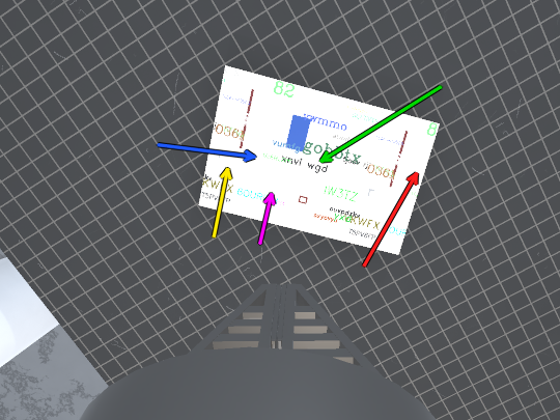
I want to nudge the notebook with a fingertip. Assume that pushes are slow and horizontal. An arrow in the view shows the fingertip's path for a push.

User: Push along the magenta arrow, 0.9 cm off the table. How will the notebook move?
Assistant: It slides, and turns clockwise by about 10° (seen from above).
